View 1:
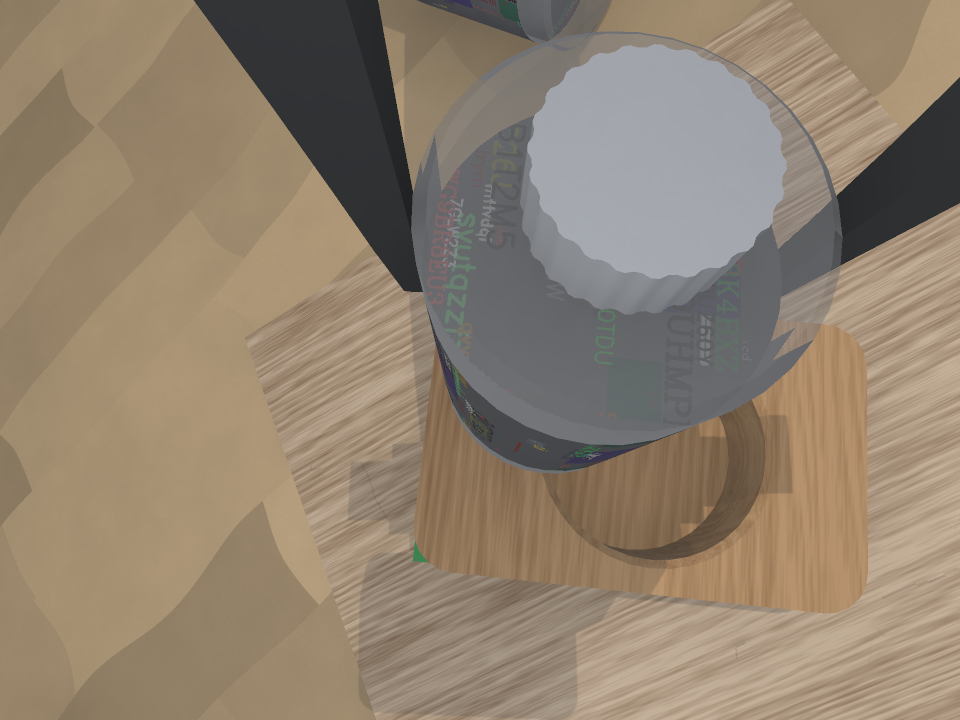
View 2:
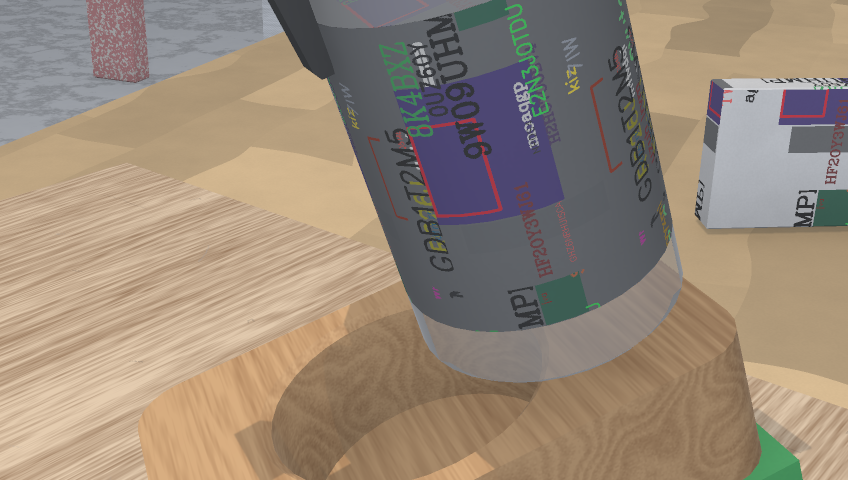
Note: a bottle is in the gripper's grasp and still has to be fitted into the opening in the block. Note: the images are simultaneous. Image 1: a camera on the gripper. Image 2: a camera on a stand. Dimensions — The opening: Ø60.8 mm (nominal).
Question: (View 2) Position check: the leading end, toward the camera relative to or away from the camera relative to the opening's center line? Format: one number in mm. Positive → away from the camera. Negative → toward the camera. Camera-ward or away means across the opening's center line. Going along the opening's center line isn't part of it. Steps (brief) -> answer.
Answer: View 2: leading end at (550, 300), opening at (401, 380)
View 1: leading end at (548, 369), opening at (657, 445)
Let g be the gap along the axis, d the offset away from view 2's camera, and s the offset to the right in view 2
s ≈ 34.7 mm
In view 2 it looks 3.8 mm out along the axis: 0.82 g + 0.56 d - 0.05 s = 3.8
In view 1 it looks -24.8 mm across the axis (down is positive): 0.87 d - 0.5 s = -24.8
Solving: g = 12.6 mm, d = -8.6 mm
Answer: -8.6

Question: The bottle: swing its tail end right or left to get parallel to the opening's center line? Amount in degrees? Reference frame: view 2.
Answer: 0°

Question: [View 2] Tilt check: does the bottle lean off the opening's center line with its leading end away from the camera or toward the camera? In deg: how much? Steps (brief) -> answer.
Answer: If it were straight, the bottle would be seen about 57° from end-on
It's seen about 55° from end-on
Its tail end leans 57 - 55 = 2° toward the camera, so its leading end points away from the camera
Answer: away, 2°

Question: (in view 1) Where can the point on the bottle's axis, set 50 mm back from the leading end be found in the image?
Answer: (577, 312)

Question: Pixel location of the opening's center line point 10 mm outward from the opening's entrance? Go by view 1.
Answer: (667, 443)

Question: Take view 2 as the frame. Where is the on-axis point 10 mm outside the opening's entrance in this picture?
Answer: (387, 343)

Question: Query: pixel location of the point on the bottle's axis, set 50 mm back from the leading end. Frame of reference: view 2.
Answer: (487, 80)

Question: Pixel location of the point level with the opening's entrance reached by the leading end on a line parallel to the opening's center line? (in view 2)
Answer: (565, 349)

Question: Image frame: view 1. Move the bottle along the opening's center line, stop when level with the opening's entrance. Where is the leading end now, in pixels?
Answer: (544, 377)

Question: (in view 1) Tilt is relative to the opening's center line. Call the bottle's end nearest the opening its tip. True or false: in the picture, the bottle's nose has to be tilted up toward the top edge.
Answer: True

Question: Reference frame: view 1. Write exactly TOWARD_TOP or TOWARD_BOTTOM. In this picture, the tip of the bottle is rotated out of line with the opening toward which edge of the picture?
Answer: TOWARD_BOTTOM

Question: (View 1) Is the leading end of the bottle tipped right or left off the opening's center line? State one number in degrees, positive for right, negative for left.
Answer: -1
